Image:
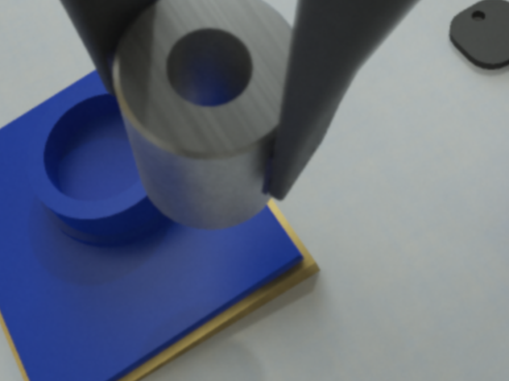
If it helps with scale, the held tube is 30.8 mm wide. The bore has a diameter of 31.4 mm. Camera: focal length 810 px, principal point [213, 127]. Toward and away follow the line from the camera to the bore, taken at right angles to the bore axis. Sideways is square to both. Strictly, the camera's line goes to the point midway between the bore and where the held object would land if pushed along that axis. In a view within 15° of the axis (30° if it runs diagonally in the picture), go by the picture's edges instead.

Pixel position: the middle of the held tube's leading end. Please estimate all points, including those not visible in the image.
[210, 158]

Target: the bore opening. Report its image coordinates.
[100, 145]

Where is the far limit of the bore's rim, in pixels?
[74, 105]

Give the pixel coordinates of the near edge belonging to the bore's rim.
[127, 189]

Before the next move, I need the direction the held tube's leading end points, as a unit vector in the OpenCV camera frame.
[0.00, 0.36, 0.93]

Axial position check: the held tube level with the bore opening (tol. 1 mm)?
No

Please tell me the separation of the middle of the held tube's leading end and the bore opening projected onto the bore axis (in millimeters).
24.8 mm

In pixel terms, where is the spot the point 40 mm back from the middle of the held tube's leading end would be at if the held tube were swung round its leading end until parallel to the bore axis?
[154, 54]

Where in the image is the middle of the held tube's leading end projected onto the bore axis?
[62, 96]

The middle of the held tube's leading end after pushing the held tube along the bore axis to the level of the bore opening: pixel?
[235, 205]

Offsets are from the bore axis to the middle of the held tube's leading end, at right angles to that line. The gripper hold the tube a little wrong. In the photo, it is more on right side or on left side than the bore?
Right side

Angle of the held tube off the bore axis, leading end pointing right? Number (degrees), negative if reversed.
-7

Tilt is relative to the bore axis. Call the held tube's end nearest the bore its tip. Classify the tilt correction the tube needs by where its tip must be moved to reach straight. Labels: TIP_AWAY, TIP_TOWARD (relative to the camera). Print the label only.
TIP_TOWARD

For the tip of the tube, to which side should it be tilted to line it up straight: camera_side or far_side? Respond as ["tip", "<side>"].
["tip", "camera_side"]

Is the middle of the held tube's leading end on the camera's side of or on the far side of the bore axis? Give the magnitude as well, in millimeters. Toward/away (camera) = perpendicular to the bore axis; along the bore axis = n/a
Camera's side, 36.1 mm
